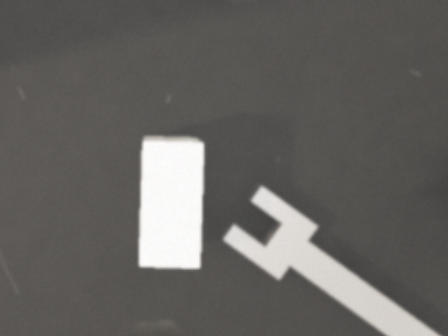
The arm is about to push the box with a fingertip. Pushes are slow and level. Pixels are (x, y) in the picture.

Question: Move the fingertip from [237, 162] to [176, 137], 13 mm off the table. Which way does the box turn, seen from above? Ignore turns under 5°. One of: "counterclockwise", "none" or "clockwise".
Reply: counterclockwise
